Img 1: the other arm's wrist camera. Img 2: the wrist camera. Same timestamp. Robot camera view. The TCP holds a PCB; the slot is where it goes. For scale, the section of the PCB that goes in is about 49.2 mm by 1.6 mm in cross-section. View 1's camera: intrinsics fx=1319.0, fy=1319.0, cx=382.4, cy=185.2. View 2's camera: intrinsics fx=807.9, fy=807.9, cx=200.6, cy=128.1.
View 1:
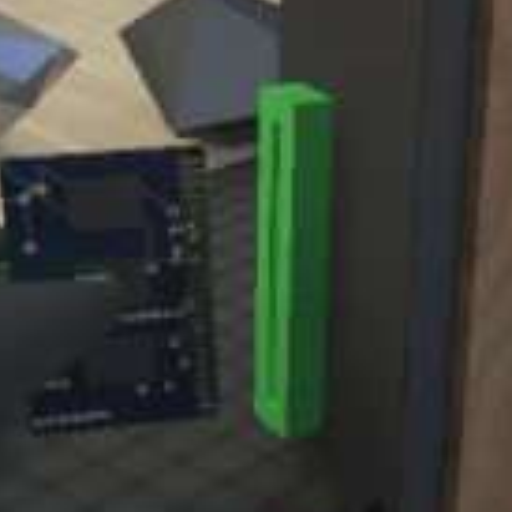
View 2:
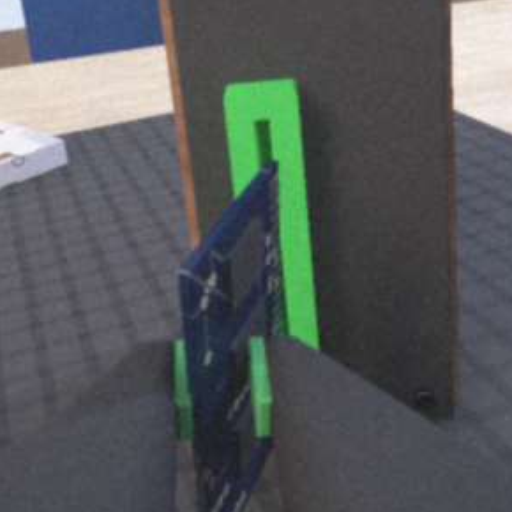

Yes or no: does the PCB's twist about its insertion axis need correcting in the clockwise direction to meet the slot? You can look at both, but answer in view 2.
No
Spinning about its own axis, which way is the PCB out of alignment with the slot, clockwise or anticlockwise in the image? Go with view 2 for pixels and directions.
It's out clockwise.
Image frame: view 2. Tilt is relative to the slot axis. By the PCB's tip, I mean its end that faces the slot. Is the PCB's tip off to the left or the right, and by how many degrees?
The right, 20.0°
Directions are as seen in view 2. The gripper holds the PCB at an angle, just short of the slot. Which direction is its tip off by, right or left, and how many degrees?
Right, 20.0 degrees
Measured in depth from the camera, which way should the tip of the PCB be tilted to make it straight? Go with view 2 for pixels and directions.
Away from the camera
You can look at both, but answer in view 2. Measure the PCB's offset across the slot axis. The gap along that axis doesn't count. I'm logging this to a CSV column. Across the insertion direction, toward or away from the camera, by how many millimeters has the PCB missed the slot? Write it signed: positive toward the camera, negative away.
-1.2
